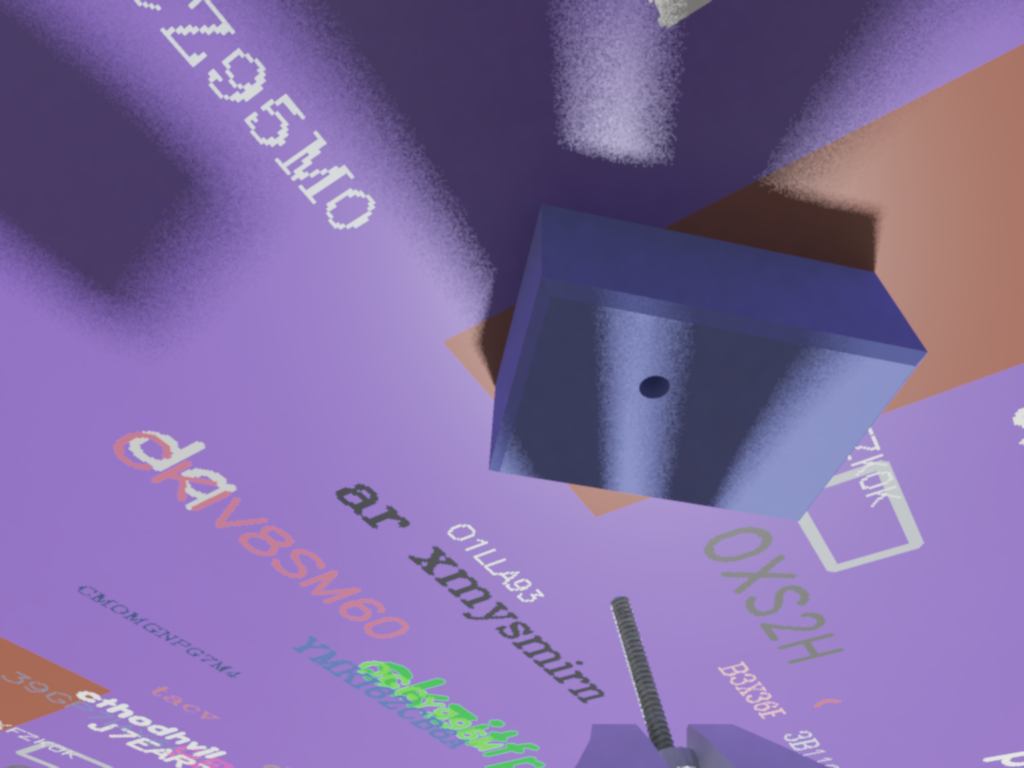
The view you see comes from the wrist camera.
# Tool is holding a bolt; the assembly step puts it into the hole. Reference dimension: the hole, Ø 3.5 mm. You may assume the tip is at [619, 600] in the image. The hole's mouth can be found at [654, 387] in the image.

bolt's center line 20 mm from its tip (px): [660, 736]
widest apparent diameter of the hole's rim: 31 px
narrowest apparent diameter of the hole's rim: 23 px
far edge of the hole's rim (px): [655, 398]
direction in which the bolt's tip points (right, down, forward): [-0.15, -0.63, 0.76]
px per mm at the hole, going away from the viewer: 6.6
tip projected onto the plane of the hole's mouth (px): [618, 593]

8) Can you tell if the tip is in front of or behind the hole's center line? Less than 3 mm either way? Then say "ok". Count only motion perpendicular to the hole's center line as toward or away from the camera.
behind

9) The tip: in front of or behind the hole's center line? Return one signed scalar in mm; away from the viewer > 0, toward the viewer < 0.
40.5

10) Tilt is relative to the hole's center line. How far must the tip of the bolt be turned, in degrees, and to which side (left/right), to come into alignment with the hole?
10.4 degrees, right

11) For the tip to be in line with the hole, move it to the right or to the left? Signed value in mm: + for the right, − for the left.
7.8

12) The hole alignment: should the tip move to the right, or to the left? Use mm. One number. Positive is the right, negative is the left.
7.8
